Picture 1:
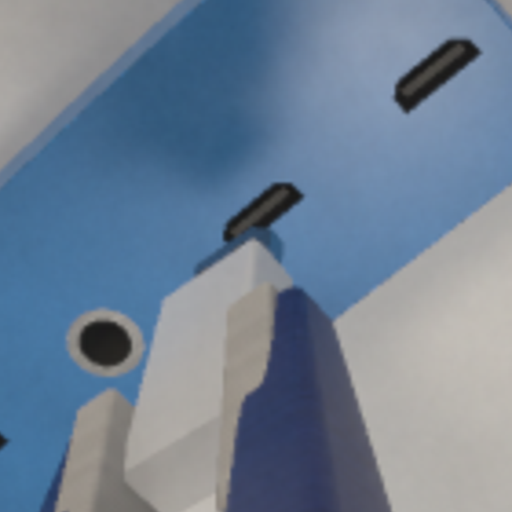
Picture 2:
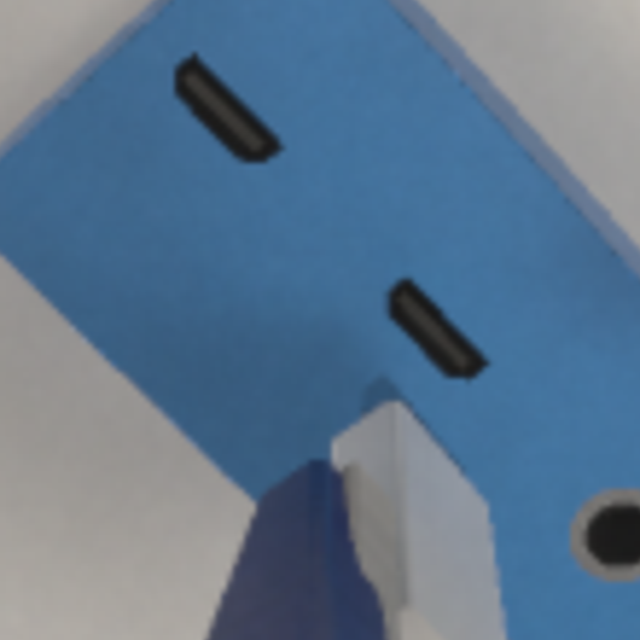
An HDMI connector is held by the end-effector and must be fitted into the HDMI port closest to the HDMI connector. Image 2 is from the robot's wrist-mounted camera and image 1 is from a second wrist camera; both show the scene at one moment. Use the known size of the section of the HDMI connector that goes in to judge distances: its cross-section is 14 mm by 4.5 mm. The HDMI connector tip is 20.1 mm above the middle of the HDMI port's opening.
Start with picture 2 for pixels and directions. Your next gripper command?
Tilt the HDMI connector's back end 2° nearer to the camera, pivoting on its tip. Roll it 4° anticlockwise, as seen from its back end. Move the HDMI connector 3.1 mm to the right and 2.7 mm nearer to the camera. Then push it straight in.
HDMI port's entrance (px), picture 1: (259, 214)
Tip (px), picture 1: (233, 257)
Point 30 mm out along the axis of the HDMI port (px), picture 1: (252, 311)
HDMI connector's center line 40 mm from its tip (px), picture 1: (202, 433)
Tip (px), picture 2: (407, 432)
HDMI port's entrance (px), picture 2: (433, 333)
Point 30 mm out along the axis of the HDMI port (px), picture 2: (438, 449)
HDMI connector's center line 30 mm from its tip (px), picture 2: (418, 585)
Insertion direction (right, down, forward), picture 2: [0.05, -0.47, 0.88]
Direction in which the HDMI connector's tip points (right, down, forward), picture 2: [0.02, -0.51, 0.86]
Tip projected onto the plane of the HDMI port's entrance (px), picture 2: (406, 356)
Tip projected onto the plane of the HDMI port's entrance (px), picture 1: (240, 197)
